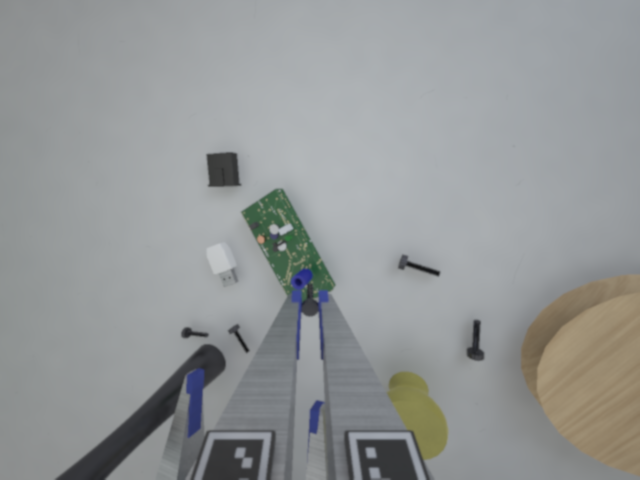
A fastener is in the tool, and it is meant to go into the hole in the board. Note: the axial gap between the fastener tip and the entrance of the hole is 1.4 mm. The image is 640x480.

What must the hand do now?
Tilt the fastener's back end 18 deg to the left and 10 deg toward the top of the picture, pivoting on its tip. Move the fastener 8.4 mm to the left and 0.6 mm toward the top of the picture. Then guide it straight in.
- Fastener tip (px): (310, 285)
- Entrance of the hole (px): (298, 282)
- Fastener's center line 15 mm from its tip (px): (310, 299)
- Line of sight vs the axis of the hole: 29 deg
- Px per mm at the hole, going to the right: 1.5
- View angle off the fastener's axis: 32 deg
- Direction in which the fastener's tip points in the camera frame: [0.00, -0.38, 0.93]
